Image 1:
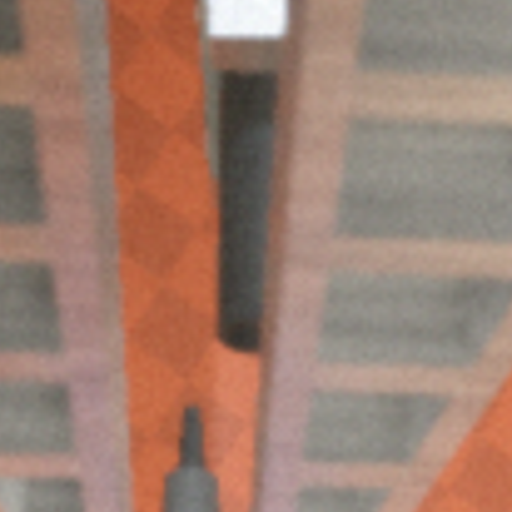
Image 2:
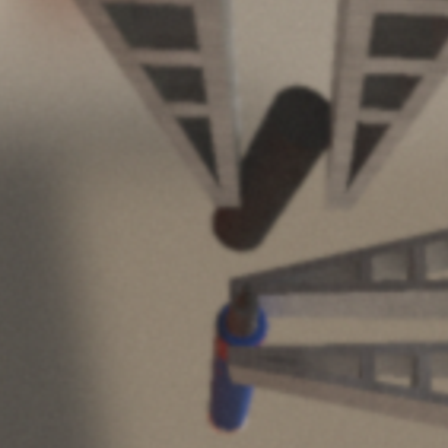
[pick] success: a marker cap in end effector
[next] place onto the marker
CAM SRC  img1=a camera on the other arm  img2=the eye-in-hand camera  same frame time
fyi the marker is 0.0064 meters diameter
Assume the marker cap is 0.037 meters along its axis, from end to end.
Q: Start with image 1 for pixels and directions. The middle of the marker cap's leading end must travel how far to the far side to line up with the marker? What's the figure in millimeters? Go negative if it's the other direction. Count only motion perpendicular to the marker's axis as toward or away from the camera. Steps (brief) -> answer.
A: Image 1: leading end at x=264, y=339, marker at x=192, y=410
Image 2: leading end at x=238, y=226, marker at x=247, y=287
Let g be the gap along the axis, d the offset away from image 1's camera, and s the offset to the right in image 1
s ≈ 7.4 mm
In image 1 it looks 7.1 mm out along the axis: 0.86 g - 0.5 d + 0.01 s = 7.1
In image 2 it looks -3.3 mm across the axis (right is positive): -0.99 d - 0.11 s = -3.3
Solving: g = 9.6 mm, d = 2.5 mm
Final answer: -2.5
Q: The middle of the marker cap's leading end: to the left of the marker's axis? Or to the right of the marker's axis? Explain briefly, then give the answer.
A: Leading end at x=264, y=339, marker at x=192, y=410
Gap along the axis ≈ 9.6 mm
Pushed straight on, it lands at x=264, y=424
Its miss has a component of 71.8 px right
Scale that way ≈ 9.64 px/mm
Offset = 71.8 / 9.64 = 7.4 mm
Final answer: Right
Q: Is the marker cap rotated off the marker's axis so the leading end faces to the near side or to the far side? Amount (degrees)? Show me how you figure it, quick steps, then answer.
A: Leading end at x=264, y=339
20 mm back along its center line: x=268, y=141
If it were straight, that would be at x=265, y=166
The difference has a component of 28.5 px to the near side
At about 6.85 px/mm, that's 28.5 / 6.85 = 4.2 mm
Its back end leans asin(4.2 / 20) = 12° that way, so its leading end points to the far side
Final answer: 12° to the far side
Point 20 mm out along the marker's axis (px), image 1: x=194, y=231
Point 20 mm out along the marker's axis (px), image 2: x=254, y=240
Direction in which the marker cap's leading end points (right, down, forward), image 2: [-0.36, 0.26, 0.90]
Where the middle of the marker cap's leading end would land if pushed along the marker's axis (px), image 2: x=235, y=249
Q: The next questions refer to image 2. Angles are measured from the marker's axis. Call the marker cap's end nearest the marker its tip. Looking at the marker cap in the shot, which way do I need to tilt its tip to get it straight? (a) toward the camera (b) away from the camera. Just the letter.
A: b
